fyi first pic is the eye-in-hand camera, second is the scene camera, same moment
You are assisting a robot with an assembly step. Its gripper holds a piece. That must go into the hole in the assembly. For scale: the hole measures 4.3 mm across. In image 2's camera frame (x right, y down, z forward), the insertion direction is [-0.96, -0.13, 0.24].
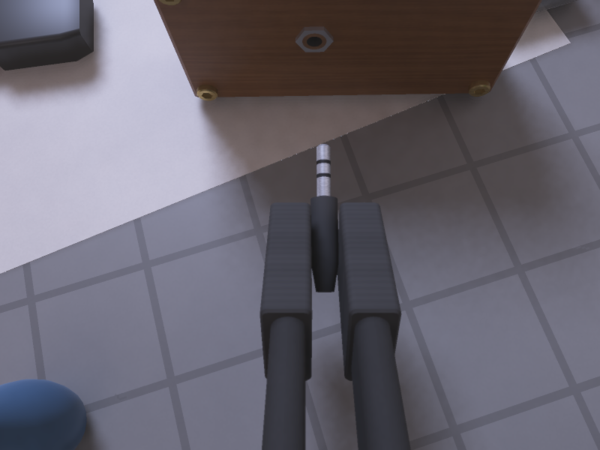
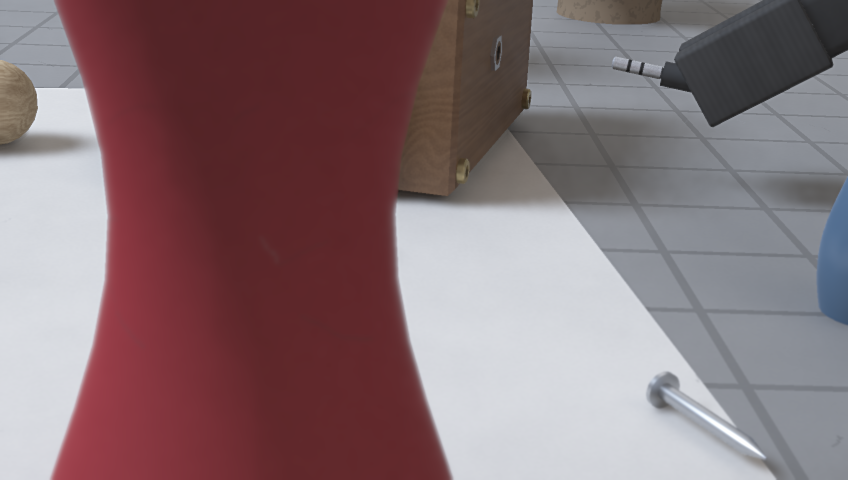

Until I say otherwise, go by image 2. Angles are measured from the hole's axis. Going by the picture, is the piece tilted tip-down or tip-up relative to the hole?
tip-up

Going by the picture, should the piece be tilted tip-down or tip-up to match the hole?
tip-down

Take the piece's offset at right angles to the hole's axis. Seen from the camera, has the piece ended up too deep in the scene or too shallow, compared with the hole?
Too deep

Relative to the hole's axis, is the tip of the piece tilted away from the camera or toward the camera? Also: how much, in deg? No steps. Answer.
1° toward

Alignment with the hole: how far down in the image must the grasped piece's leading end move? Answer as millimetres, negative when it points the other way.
1
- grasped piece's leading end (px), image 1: [323, 145]
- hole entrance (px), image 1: [314, 41]
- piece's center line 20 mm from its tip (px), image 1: [324, 223]
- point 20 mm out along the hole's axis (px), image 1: [314, 105]
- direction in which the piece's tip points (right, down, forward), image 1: [0.00, -0.98, 0.20]
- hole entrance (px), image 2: [498, 53]
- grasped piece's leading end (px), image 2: [612, 62]
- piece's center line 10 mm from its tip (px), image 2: [648, 70]
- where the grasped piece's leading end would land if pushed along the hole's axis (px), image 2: [499, 51]
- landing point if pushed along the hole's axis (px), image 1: [322, 41]

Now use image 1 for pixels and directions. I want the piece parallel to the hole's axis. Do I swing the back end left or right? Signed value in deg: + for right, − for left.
0
